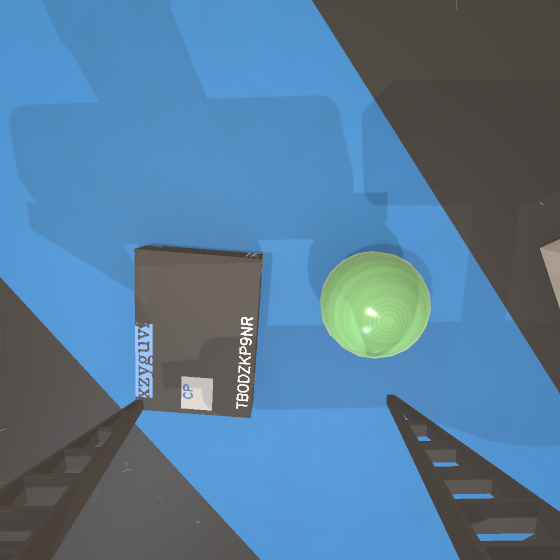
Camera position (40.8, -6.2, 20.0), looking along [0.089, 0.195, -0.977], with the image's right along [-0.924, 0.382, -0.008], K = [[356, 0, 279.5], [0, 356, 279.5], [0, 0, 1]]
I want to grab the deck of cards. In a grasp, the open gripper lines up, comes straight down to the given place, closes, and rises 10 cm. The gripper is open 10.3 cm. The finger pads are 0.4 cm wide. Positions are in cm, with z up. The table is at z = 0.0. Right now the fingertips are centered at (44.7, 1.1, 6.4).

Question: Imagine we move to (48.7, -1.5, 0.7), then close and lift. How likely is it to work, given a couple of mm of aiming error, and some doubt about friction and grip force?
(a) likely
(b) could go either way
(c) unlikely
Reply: a
